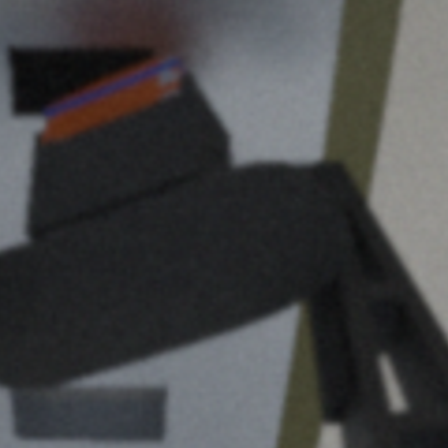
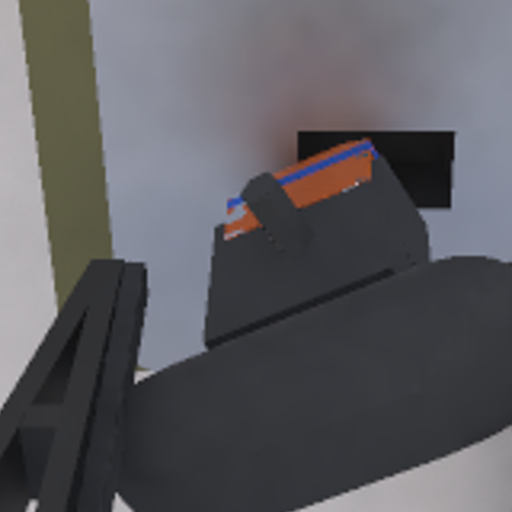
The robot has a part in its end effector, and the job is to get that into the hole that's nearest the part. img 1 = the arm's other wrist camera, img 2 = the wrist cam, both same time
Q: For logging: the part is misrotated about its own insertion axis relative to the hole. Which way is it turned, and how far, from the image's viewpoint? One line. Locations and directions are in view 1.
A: counterclockwise 28 degrees
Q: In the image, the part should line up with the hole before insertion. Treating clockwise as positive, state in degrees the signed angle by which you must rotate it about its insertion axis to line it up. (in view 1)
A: +28°
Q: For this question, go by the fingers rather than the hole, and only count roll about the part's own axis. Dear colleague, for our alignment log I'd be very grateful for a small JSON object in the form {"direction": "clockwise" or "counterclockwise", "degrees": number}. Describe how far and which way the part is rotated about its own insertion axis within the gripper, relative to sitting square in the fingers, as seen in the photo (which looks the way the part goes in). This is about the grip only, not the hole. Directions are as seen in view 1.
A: {"direction": "counterclockwise", "degrees": 28}
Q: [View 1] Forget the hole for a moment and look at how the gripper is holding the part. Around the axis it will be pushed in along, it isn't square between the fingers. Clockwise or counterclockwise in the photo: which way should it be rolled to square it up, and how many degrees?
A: clockwise, 28 degrees
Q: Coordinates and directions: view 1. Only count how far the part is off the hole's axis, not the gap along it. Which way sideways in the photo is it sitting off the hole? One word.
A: right
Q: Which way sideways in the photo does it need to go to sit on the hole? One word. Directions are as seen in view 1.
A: left
